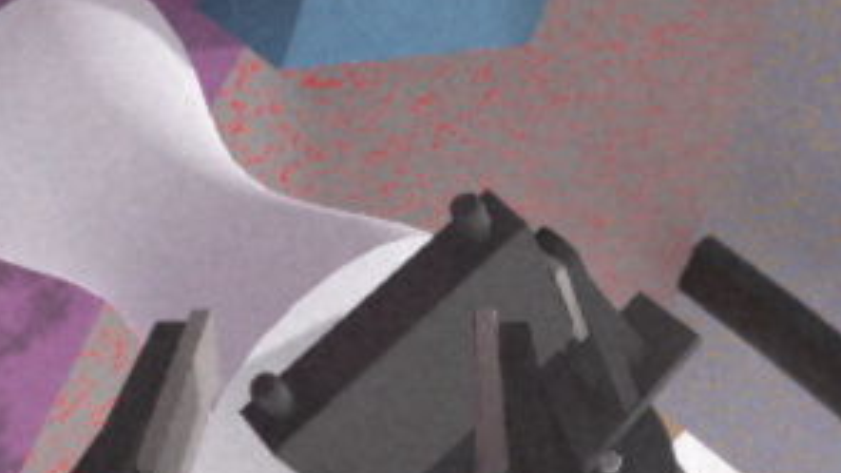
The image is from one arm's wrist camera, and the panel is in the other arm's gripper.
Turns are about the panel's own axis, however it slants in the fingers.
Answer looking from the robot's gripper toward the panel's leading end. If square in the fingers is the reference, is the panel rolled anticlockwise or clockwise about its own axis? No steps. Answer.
Anticlockwise
